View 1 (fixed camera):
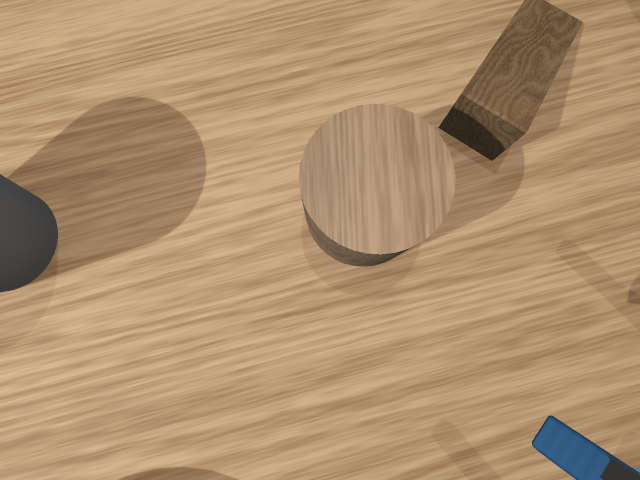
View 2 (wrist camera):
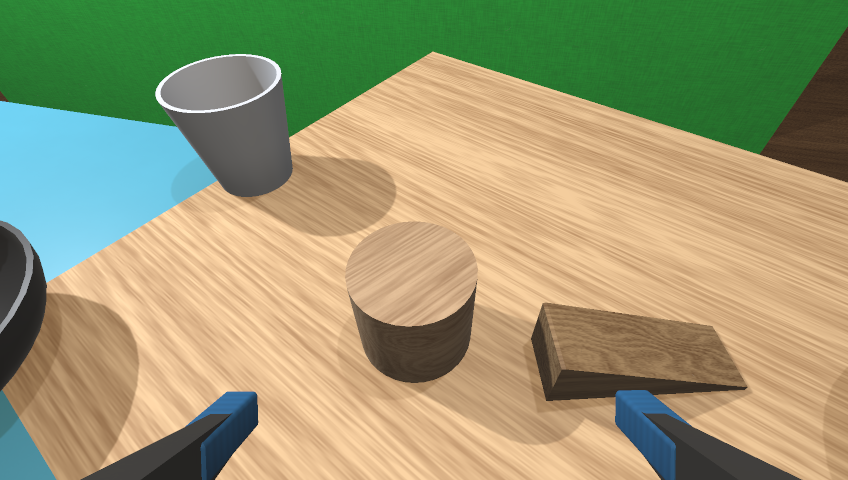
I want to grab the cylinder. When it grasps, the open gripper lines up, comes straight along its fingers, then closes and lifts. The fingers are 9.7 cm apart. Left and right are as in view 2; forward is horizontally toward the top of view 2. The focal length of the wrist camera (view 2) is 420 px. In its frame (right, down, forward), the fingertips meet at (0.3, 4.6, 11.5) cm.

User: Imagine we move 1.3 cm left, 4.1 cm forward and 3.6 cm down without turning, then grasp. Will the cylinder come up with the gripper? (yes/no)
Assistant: no

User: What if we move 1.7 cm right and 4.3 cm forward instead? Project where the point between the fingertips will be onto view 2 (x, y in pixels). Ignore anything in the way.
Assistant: (482, 280)

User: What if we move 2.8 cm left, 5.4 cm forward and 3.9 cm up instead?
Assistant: (334, 172)
